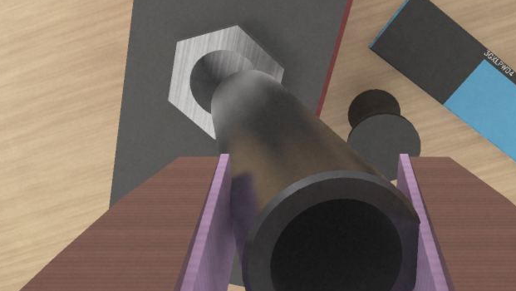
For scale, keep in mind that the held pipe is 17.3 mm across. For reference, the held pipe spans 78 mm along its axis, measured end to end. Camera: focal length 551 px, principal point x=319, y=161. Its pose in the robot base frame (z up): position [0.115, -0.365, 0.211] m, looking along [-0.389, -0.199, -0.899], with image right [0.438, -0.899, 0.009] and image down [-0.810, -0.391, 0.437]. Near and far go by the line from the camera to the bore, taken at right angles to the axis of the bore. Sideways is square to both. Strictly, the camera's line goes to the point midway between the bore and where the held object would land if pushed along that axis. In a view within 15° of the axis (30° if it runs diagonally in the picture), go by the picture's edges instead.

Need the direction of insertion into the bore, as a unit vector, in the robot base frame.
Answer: [0.00, 0.00, -1.00]
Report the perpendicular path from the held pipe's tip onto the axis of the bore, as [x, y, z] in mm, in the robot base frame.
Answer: [-3.7, 7.2, 0.0]
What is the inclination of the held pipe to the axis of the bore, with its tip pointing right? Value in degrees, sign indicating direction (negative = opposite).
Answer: -7
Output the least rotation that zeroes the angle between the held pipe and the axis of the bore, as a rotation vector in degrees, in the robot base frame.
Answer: [-7, -14, 0]
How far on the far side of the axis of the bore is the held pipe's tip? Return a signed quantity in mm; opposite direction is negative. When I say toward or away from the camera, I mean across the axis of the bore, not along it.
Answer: -3.4
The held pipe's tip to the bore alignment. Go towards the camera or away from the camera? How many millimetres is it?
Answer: 3.4 mm away
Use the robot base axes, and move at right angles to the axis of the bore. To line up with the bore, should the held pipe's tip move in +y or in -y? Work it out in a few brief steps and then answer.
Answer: Move right ≈ -7.4 mm, along [0.05, -1.00, 0.00]
Move away from the camera ≈ 3.4 mm, along [-1.00, -0.05, 0.00]
y: -7.4 × -1.0 + 3.4 × -0.05 = 7.2 mm
=> +y
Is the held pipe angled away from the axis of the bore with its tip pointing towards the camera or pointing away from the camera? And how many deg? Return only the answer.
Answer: 14° away
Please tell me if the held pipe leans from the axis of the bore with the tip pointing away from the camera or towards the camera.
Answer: away
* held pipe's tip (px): x=250, y=108
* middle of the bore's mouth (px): x=225, y=84
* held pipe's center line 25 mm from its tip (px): x=264, y=133
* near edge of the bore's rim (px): x=237, y=52
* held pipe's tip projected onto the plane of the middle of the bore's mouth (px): x=257, y=84
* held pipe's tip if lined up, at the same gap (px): x=214, y=109
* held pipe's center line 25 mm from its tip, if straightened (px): x=235, y=156
